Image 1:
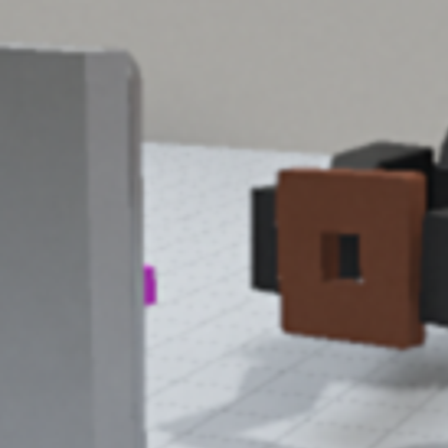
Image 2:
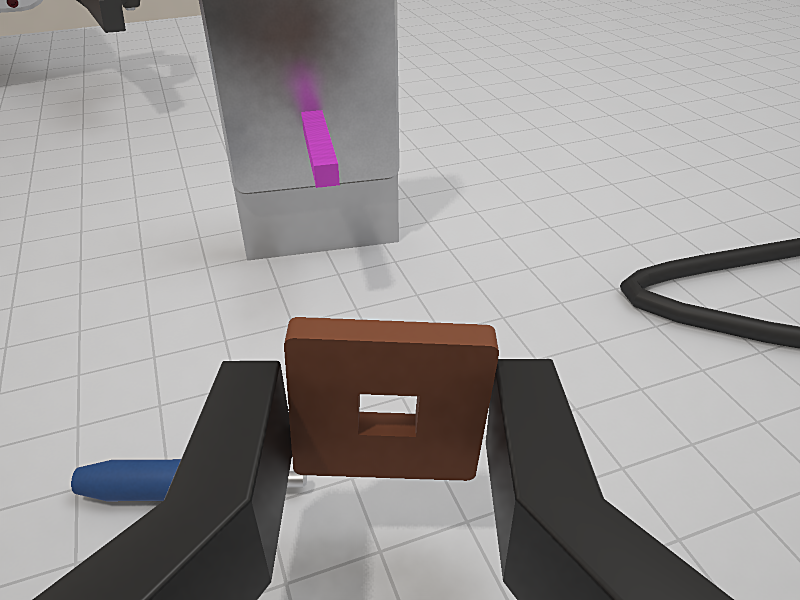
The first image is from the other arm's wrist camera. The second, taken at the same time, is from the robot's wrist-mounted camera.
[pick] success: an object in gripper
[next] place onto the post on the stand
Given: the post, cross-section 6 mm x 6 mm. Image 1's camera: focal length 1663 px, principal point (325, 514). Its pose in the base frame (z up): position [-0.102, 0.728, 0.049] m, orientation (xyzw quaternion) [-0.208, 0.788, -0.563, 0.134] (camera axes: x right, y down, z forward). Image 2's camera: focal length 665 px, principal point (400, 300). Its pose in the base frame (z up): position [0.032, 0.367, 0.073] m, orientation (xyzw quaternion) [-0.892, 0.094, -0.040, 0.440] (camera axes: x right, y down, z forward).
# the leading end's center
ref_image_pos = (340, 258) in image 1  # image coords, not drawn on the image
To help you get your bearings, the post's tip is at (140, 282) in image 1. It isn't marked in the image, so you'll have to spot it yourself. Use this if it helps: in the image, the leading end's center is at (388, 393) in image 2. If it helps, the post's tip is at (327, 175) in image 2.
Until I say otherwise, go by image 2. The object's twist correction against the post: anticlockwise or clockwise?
The twist correction is anticlockwise.
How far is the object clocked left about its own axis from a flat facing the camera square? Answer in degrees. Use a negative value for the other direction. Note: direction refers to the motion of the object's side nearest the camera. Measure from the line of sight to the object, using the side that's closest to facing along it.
-1.4
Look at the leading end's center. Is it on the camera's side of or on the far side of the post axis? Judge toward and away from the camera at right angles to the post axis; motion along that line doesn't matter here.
far side
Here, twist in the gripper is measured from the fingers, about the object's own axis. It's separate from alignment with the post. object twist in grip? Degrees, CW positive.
+3.6°
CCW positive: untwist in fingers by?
+3.6°
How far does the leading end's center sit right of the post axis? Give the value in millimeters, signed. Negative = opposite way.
0.8
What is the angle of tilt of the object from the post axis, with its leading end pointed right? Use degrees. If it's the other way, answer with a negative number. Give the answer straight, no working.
11.8
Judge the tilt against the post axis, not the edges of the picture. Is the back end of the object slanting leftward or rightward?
It slants leftward.
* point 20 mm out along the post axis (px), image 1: (209, 263)
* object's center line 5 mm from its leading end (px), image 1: (357, 255)
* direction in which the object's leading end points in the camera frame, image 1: [-0.65, 0.23, -0.72]
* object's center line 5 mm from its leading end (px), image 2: (388, 414)
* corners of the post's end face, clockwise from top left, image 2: (313, 165), (338, 163), (339, 185), (315, 187)
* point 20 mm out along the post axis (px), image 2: (337, 215)
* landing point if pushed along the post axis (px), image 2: (336, 199)
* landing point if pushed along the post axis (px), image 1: (130, 324)
